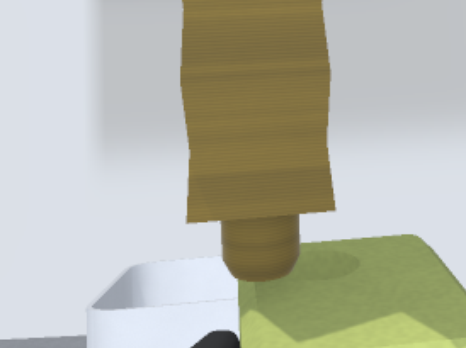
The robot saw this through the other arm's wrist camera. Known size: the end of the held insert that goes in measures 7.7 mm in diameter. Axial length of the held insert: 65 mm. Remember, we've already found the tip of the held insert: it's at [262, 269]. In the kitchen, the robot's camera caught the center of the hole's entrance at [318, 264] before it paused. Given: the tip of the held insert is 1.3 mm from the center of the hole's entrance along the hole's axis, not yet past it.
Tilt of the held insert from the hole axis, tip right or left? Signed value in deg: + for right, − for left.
0.3
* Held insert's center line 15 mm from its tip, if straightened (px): [257, 118]
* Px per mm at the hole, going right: 9.6
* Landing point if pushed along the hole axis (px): [262, 282]
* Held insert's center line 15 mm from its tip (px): [256, 119]
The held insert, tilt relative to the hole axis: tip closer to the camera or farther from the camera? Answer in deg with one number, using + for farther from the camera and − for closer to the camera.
0.9
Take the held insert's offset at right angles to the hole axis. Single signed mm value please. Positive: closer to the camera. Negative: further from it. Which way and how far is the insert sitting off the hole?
4.0
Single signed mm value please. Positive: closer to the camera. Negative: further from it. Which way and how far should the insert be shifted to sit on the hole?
-4.0
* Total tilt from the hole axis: 1.0 degrees
